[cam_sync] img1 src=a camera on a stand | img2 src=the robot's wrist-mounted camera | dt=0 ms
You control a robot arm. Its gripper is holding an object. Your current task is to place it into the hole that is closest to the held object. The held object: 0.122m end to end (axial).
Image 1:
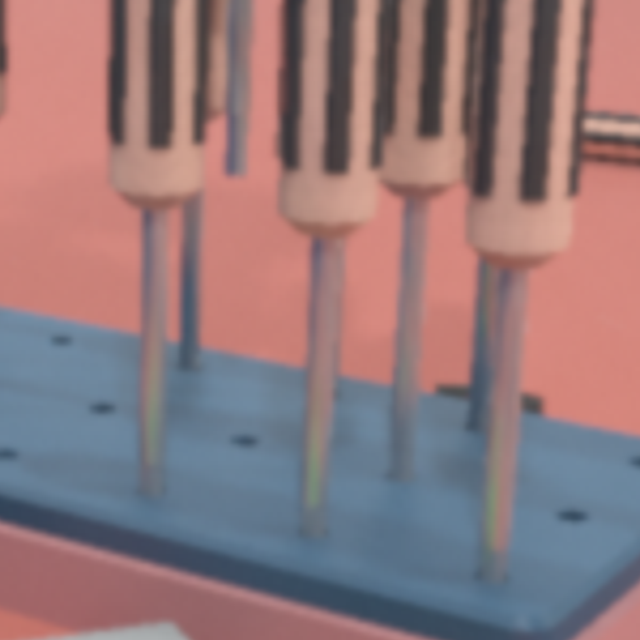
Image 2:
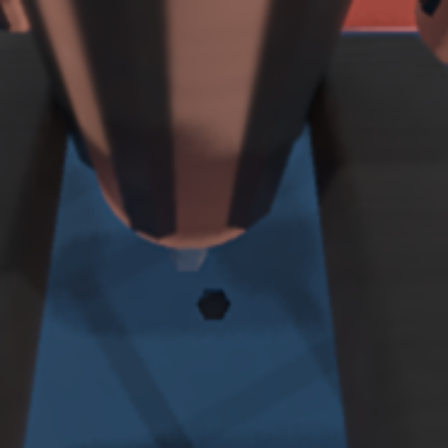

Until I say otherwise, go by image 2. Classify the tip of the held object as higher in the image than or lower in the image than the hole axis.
Higher
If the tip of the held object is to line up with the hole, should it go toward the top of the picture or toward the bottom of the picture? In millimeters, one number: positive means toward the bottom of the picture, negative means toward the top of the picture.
1.1
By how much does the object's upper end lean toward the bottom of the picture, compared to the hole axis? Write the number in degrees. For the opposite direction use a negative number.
0
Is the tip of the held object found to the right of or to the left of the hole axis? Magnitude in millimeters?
3.7 mm left
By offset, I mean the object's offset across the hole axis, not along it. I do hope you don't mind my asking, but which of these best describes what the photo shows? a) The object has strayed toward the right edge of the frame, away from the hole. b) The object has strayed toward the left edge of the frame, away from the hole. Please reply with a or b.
b
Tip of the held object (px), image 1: [235, 175]
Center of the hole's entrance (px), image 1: [244, 440]
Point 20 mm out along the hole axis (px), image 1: [248, 325]
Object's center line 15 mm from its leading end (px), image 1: [238, 82]
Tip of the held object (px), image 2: [187, 254]
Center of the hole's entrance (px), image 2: [213, 304]
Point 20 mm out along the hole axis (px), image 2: [216, 288]
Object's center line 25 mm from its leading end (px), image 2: [188, 218]
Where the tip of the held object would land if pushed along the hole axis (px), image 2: [187, 296]
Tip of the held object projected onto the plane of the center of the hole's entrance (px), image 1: [228, 434]
